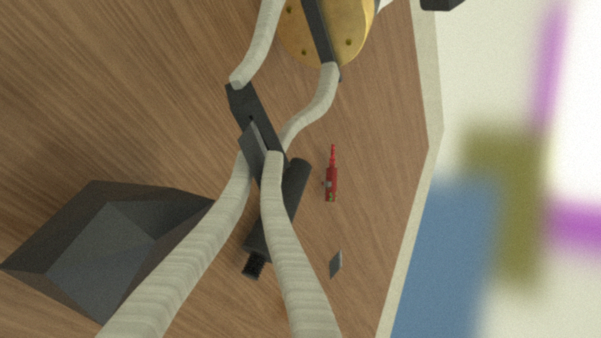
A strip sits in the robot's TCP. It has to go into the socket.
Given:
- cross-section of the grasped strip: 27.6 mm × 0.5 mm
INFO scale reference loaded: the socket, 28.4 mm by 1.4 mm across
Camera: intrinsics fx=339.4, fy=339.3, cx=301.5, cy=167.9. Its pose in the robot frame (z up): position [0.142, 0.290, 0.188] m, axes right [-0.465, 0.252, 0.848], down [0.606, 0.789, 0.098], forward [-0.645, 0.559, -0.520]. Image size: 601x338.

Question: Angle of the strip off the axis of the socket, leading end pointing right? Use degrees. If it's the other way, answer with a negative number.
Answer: 11
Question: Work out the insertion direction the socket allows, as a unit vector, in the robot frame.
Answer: [-0.72, -0.04, -0.69]
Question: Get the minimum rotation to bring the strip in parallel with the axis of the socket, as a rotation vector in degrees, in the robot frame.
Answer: [-12, -11, 13]
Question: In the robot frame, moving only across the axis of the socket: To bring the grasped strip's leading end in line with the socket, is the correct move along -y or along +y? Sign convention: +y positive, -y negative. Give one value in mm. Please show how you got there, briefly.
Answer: Move right ≈ 0.1 mm, along [-0.69, 0.01, 0.72]
Move to the far side ≈ 0.0 mm, along [-0.02, 1.00, -0.03]
y: 0.1 × 0.01 + 0.0 × 1.0 = 0.0 mm
Answer: 0.0
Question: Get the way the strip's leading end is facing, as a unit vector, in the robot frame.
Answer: [-0.81, 0.27, -0.51]
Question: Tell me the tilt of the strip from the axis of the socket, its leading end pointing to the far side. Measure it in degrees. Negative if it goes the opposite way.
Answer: 18
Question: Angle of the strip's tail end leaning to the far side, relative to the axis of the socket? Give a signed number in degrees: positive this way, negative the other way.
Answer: -18
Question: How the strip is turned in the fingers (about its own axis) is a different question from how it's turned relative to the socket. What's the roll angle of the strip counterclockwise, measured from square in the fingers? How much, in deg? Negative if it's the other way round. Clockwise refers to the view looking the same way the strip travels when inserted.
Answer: 23
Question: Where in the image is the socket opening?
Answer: [263, 140]
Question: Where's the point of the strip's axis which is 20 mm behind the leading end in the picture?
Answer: [259, 162]
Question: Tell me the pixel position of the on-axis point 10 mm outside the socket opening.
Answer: [267, 151]
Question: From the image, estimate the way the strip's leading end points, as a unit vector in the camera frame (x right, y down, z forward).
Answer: [0.01, -0.33, 0.95]
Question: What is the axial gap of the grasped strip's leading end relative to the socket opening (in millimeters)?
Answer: 7.0
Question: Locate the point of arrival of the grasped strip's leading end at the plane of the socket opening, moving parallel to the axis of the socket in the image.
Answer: [262, 140]
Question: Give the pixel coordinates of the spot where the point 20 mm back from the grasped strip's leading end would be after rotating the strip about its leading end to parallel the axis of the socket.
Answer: [274, 172]
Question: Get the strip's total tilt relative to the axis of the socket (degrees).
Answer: 21
